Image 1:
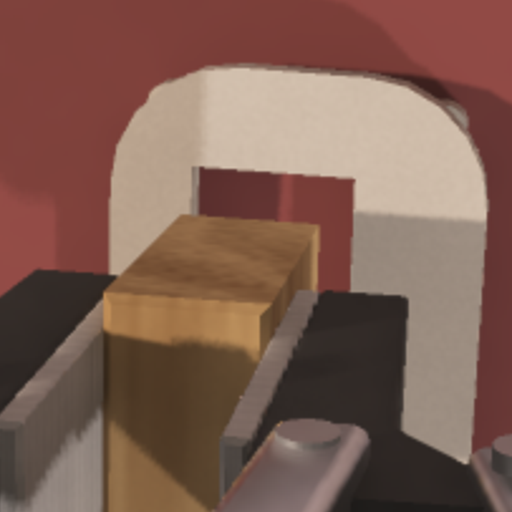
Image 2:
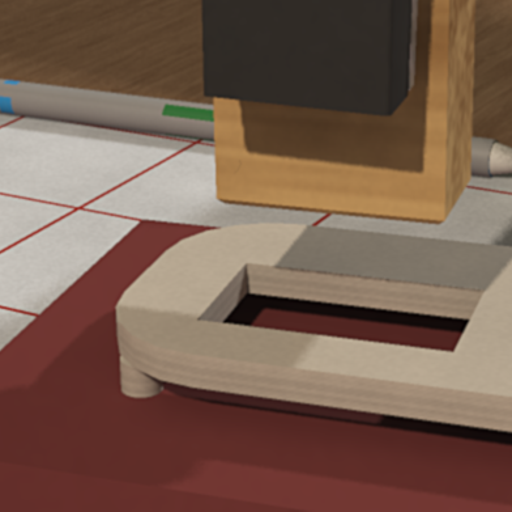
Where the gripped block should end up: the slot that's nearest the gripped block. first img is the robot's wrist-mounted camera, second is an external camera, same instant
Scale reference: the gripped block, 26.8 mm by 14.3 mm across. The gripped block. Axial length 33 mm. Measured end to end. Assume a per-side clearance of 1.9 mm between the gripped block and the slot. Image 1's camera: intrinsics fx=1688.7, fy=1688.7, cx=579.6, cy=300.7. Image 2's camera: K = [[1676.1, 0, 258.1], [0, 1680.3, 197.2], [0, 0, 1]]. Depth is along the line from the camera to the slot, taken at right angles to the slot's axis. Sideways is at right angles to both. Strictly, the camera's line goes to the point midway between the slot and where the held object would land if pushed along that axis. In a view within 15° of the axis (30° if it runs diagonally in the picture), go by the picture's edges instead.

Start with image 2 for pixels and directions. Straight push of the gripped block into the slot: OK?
Yes. It's lined up and straight, so guide it straight in.
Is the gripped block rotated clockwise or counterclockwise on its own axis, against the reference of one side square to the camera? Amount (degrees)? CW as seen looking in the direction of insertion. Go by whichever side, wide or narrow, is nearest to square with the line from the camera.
16 degrees clockwise
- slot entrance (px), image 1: [269, 304]
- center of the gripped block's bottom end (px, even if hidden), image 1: [247, 341]
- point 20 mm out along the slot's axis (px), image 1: [237, 357]
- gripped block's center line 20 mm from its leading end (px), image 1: [211, 401]
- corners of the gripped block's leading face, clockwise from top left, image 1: [190, 220], [312, 229], [303, 457], [185, 448]
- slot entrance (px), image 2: [343, 304]
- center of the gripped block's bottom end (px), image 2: [344, 195]
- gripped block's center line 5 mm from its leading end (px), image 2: [344, 154]
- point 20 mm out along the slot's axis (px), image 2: [344, 145]
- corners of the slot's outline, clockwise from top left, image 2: [246, 262], [485, 290], [453, 352], [196, 319]
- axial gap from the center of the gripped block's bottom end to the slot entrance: 13.9 mm
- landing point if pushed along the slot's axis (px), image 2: [344, 304]
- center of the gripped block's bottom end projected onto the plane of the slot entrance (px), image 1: [269, 305]
